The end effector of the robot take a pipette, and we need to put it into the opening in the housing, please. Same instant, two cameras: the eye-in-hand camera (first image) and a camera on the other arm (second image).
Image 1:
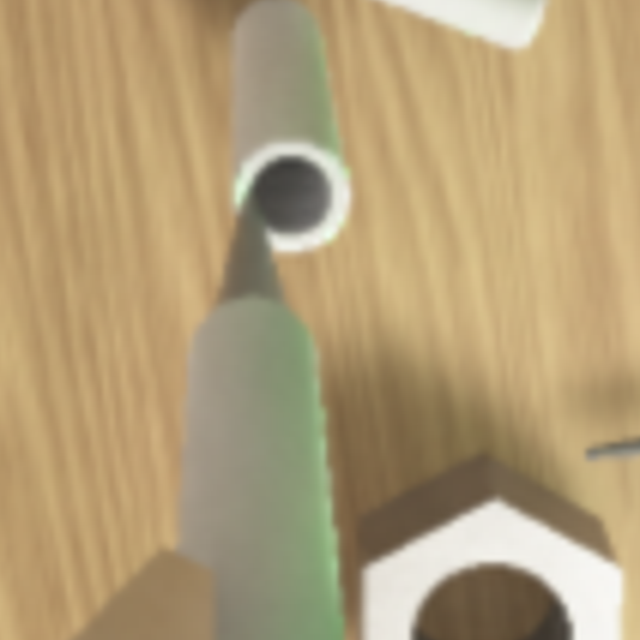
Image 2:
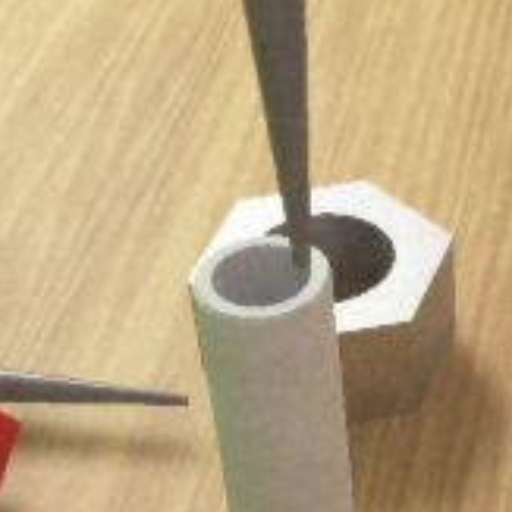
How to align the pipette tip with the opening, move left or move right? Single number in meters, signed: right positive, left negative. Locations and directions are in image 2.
-0.0034
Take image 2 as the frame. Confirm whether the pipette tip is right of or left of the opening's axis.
right
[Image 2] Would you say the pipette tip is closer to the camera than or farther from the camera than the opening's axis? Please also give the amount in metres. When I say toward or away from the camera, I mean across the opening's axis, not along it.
closer, 0.0021 m
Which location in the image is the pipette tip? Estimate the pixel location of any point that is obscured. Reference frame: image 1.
[249, 198]
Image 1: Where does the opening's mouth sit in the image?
[290, 195]
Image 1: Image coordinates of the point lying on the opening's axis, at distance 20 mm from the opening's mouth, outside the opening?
[295, 254]
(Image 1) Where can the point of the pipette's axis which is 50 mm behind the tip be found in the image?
[252, 373]
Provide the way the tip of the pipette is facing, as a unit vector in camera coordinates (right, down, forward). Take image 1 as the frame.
[0.01, -0.16, 0.99]
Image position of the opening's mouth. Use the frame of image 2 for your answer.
[261, 275]
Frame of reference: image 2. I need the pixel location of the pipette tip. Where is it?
[302, 262]
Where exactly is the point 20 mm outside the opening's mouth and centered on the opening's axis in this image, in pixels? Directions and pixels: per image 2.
[233, 63]
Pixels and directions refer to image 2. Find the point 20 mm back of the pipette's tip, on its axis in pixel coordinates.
[278, 43]
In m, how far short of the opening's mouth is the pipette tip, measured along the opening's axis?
0.0025 m
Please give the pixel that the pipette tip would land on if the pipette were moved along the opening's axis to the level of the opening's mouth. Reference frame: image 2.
[305, 286]
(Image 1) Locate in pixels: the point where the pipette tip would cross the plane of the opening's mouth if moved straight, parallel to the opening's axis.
[248, 191]
